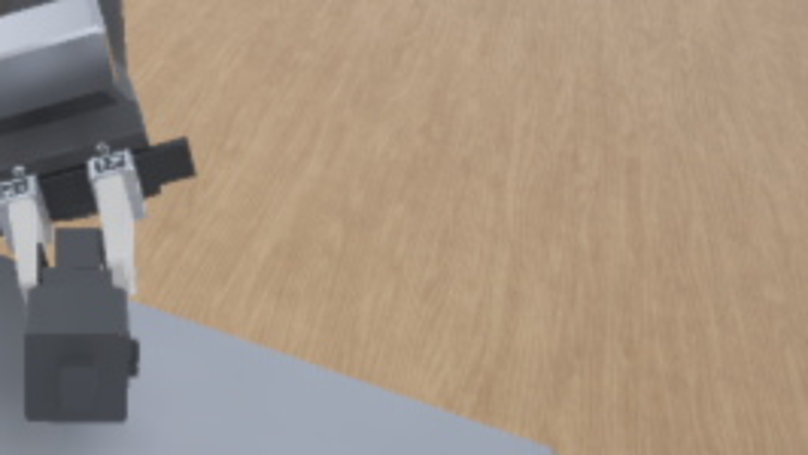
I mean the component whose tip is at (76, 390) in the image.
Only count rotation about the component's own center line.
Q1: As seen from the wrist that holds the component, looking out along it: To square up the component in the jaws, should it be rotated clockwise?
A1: Yes
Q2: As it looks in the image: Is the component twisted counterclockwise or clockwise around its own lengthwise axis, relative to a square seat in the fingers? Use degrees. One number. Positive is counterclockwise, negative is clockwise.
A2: -16
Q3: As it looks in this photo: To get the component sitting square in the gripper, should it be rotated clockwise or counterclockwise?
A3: Counterclockwise
